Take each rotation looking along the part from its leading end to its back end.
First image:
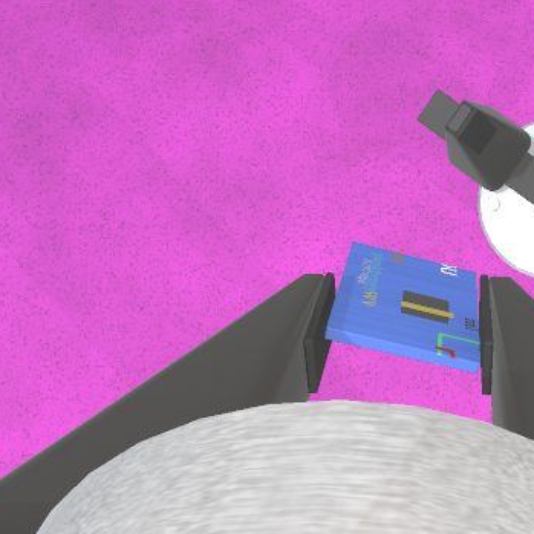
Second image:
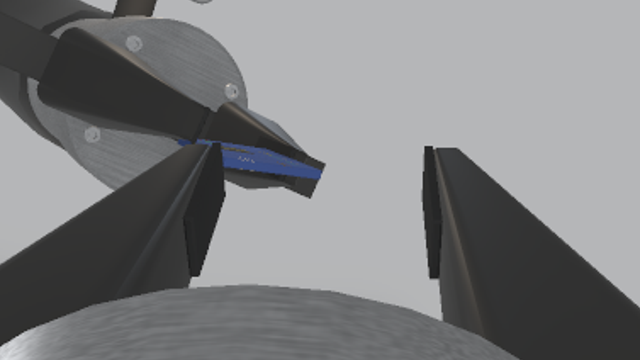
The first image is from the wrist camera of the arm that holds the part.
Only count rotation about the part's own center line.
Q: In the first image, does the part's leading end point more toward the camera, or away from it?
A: Away
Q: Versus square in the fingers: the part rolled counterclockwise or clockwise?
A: Counterclockwise
